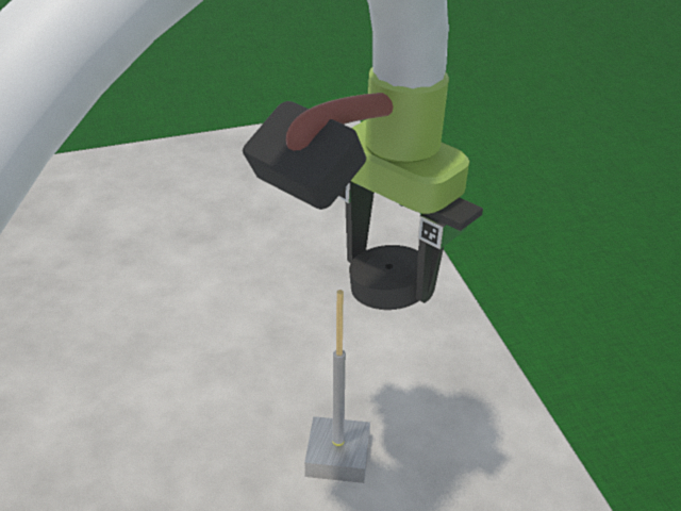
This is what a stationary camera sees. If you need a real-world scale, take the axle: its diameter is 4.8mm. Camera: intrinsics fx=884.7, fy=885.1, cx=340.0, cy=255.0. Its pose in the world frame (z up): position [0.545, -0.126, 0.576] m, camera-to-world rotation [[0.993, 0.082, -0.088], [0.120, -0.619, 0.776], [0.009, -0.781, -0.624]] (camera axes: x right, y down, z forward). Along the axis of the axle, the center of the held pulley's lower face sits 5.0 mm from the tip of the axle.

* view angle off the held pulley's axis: 54°
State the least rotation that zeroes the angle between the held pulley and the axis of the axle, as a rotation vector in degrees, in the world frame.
[5, 6, 0]
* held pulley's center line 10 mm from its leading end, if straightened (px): [391, 275]
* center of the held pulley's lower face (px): [390, 287]
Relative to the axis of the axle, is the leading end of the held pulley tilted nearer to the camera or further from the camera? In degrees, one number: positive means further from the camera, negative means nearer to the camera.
-5
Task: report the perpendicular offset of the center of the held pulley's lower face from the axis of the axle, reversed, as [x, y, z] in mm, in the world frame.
[-34.1, -3.8, 0.0]
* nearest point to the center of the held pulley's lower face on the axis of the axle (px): [340, 286]
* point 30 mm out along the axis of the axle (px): [340, 257]
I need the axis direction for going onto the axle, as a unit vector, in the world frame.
[0.00, 0.00, -1.00]
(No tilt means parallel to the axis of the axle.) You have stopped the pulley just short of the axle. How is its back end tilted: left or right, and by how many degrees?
Left, 6°
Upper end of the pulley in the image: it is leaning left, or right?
left
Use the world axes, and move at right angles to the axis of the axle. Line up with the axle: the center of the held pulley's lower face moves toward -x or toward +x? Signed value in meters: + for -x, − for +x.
0.0341
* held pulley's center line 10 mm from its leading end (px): [389, 275]
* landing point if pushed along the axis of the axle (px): [390, 292]
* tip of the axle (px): [340, 291]
